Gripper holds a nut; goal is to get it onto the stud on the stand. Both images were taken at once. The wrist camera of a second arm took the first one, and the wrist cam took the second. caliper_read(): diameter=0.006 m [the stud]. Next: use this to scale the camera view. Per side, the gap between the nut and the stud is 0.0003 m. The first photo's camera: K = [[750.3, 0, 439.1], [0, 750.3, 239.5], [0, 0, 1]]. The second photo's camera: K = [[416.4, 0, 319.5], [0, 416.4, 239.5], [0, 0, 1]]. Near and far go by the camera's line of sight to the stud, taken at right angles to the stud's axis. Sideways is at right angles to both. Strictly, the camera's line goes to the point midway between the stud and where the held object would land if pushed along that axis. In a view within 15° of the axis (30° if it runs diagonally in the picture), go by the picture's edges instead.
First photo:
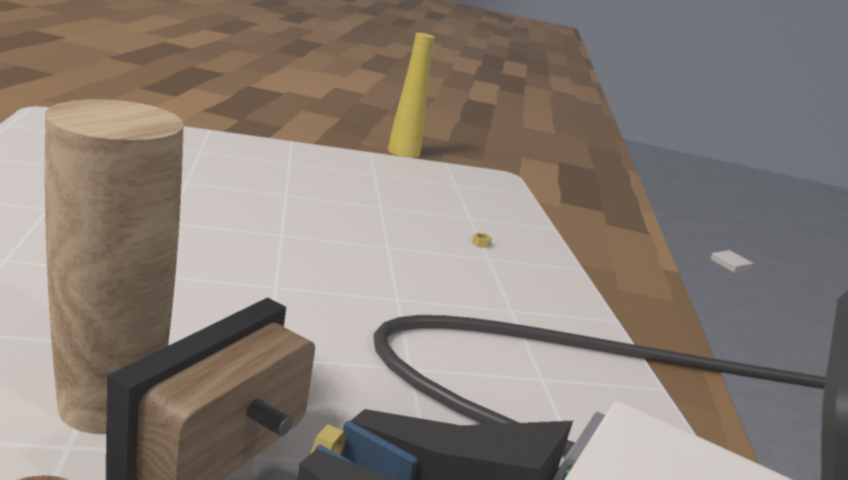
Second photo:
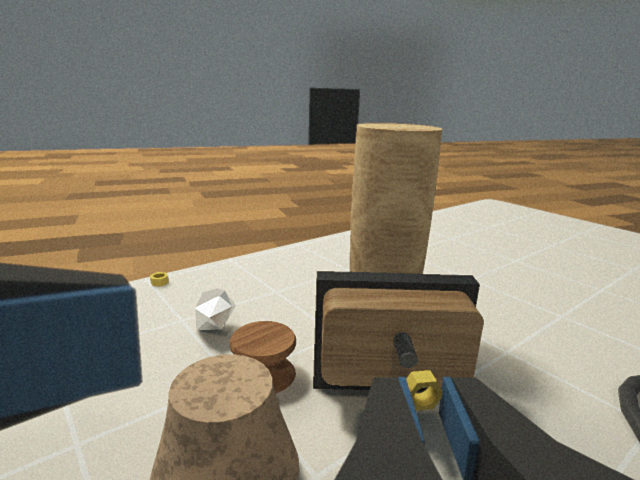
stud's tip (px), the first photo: (286, 427)
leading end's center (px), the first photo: (319, 443)
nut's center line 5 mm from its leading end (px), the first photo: (336, 450)
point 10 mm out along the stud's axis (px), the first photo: (315, 443)
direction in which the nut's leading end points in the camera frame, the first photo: [-0.91, -0.31, 0.27]
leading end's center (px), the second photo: (419, 384)
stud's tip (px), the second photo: (408, 361)
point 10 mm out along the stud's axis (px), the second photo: (415, 382)
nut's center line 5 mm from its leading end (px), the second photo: (425, 396)
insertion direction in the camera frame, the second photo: [0.00, -0.34, 0.94]
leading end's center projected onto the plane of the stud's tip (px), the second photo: (411, 360)
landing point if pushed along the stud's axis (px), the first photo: (288, 425)
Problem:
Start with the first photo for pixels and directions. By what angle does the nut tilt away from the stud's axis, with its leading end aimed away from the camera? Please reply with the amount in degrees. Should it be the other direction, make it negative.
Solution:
-5
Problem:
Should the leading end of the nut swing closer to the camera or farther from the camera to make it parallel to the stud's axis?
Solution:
farther
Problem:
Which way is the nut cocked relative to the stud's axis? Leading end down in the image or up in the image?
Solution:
down
